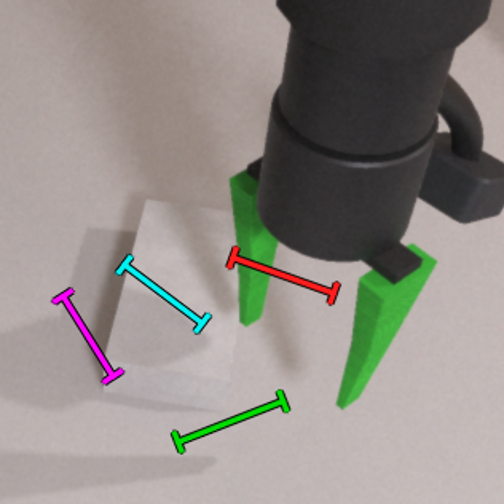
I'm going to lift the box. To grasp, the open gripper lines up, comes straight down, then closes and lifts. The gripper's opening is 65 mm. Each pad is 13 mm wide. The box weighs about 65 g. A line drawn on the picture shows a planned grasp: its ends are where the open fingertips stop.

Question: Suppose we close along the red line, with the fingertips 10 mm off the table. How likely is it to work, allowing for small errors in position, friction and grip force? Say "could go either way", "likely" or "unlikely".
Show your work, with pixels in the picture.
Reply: Open fingertips: [232, 257] and [333, 293]
Way in: a finger hits the box at [228, 239].
Answer: unlikely
